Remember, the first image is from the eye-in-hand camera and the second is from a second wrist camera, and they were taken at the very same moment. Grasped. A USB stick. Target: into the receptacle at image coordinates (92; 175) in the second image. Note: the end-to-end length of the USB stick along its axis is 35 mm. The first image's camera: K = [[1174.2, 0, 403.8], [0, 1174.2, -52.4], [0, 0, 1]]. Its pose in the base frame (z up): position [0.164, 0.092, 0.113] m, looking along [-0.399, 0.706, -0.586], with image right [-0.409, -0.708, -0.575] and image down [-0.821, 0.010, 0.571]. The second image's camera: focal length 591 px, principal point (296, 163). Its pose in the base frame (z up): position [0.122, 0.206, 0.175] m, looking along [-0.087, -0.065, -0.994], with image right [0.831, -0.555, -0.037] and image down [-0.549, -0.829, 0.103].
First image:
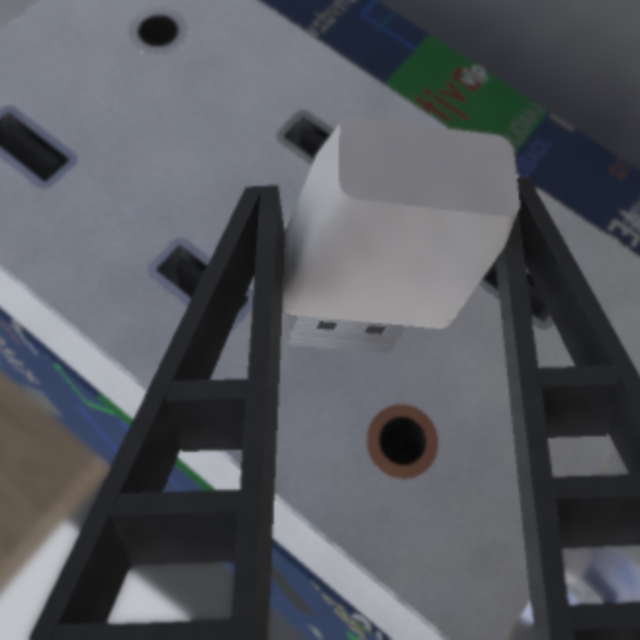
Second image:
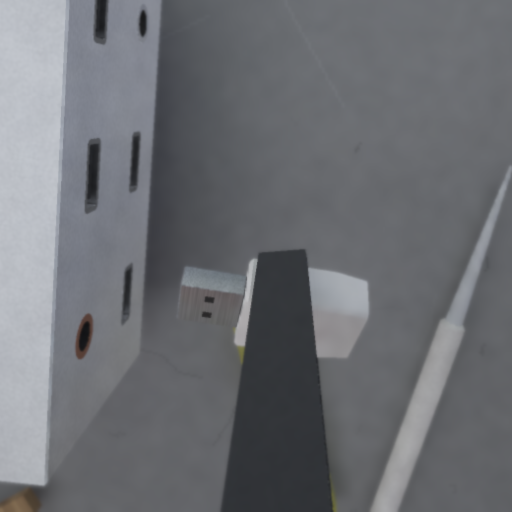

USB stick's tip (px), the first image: (338, 330)
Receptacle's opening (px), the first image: (202, 284)
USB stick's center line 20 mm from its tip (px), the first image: (385, 244)
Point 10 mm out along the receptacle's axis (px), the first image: (202, 249)
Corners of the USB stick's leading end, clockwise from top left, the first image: (286, 306), (389, 316), (390, 354), (285, 345)
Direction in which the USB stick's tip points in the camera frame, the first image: [-0.27, 0.66, 0.70]
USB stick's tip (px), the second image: (180, 292)
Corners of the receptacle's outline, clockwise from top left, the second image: (89, 144), (98, 142), (95, 204), (86, 209)
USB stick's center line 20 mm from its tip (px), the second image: (282, 308)
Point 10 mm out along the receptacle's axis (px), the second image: (144, 180)
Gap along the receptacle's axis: 18.6 mm
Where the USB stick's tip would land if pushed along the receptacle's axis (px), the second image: (85, 283)
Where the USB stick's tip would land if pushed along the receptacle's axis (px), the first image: (326, 390)
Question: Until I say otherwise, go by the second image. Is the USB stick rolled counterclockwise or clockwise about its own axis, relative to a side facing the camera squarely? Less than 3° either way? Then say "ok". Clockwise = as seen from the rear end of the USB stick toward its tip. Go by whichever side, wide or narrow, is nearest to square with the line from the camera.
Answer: Clockwise
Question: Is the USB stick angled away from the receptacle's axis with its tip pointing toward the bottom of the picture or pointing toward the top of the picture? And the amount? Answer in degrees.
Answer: 4° up
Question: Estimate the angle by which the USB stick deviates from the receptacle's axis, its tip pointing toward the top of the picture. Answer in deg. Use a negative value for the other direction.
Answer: 4
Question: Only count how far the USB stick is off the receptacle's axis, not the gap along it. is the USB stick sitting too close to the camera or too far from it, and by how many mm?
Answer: too far from the camera, 4.3 mm
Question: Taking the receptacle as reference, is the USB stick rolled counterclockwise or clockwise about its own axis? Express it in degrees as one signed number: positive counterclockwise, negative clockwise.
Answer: 37
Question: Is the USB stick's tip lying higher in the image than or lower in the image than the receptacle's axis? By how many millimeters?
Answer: 20.6 mm lower
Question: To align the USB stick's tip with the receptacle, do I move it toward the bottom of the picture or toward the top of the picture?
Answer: Up
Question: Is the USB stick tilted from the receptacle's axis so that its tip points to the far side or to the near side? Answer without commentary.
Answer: Near side
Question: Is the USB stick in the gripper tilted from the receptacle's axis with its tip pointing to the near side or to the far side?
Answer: Near side
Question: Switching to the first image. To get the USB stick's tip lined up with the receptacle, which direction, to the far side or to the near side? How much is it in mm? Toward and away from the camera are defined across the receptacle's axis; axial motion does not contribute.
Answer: 12.9 mm to the far side
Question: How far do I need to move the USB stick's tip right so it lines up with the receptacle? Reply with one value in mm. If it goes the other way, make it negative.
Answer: -16.7
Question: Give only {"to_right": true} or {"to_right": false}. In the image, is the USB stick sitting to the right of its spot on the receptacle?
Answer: {"to_right": true}
